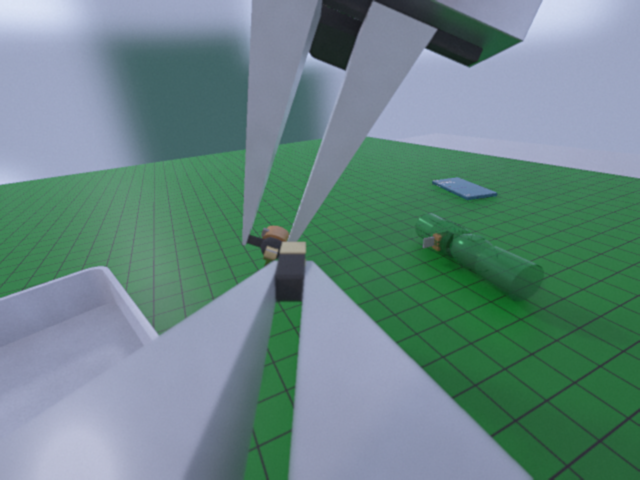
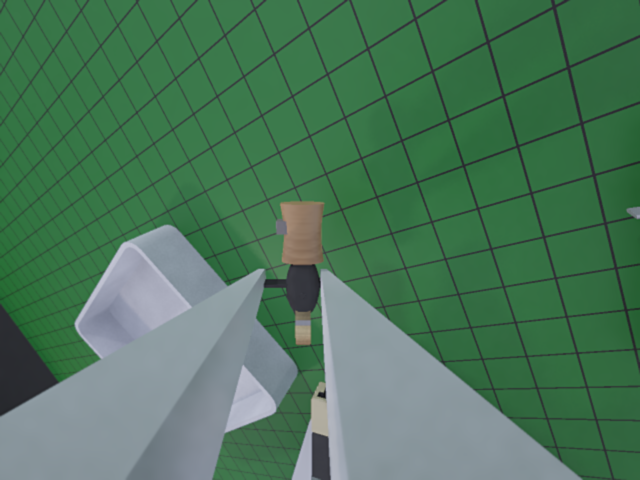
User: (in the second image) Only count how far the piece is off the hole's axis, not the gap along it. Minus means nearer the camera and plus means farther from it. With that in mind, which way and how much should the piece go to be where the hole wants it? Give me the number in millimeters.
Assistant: -12.4 mm
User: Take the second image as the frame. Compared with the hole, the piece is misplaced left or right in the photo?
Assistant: Left
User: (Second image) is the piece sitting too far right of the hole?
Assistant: no
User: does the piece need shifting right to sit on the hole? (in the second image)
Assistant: yes
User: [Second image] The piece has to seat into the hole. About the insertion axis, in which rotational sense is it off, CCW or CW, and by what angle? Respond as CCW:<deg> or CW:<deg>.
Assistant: CCW:19
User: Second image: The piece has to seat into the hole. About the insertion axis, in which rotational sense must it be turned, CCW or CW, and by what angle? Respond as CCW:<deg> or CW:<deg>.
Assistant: CW:19
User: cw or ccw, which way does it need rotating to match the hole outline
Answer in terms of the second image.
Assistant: cw
